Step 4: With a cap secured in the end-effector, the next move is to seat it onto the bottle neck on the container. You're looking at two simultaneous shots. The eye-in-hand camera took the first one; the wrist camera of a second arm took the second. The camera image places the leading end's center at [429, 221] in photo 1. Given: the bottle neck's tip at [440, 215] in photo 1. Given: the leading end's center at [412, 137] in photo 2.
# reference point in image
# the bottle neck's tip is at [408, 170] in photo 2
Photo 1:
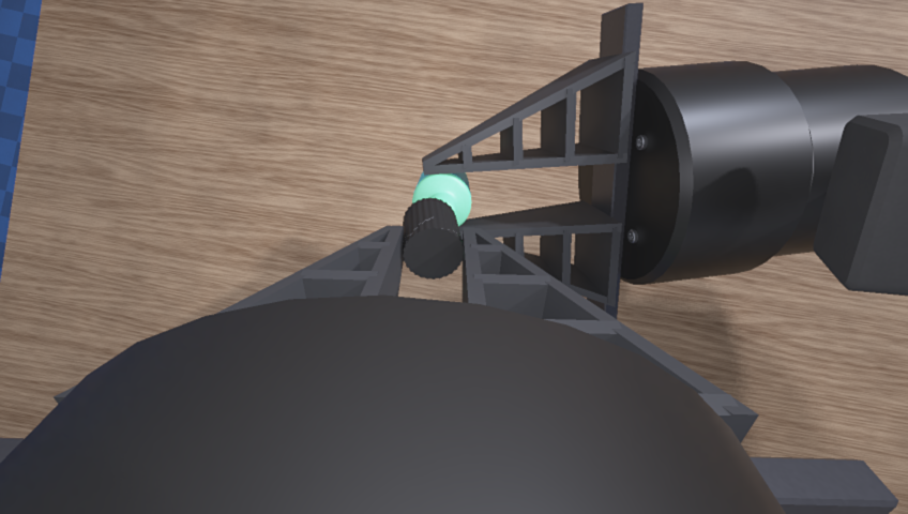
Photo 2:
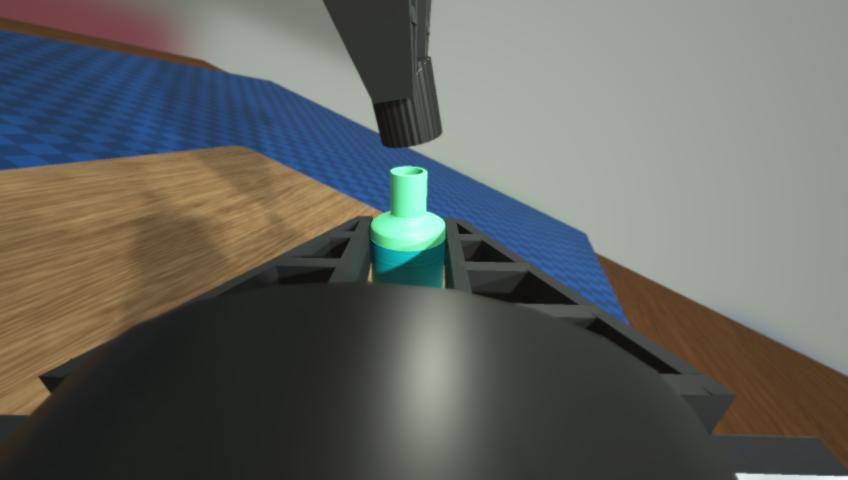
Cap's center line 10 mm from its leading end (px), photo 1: [431, 238]
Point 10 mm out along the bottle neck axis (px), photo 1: [439, 224]
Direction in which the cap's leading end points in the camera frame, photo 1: [-0.10, -0.53, 0.84]
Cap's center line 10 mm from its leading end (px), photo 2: [404, 99]
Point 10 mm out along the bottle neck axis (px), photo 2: [409, 133]
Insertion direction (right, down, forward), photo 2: [-0.02, 0.91, 0.40]
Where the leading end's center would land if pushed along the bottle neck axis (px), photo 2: [411, 168]
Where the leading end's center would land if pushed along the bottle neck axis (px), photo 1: [431, 214]
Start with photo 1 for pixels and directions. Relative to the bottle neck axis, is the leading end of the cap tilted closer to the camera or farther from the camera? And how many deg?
10° closer
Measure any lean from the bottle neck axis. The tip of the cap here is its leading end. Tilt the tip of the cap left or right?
Right
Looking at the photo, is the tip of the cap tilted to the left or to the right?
To the left.
